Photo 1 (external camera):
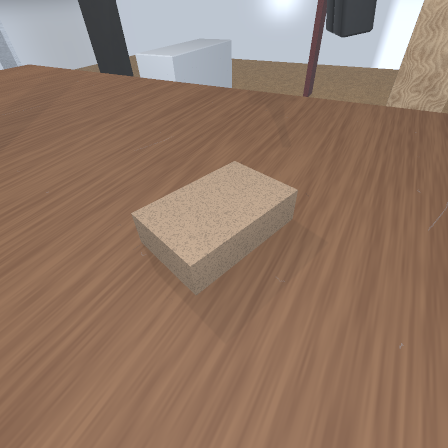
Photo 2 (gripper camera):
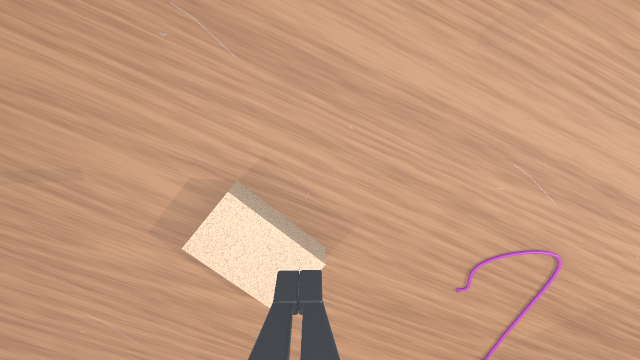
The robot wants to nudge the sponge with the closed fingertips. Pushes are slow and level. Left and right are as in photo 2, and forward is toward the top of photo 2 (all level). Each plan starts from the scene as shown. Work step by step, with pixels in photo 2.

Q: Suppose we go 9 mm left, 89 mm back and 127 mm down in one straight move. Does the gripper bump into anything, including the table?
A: Path of the gripper's tip: [300, 276] to [299, 276]
Height above the table: 123 mm to -4 mm
After 117 mm, a finger hits the sponge at [289, 280].
Answer: Yes.

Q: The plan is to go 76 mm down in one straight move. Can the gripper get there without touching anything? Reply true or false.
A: Path of the gripper's tip: [300, 276] to [305, 211]
Height above the table: 123 mm to 47 mm
Nothing is in the way.
Answer: true
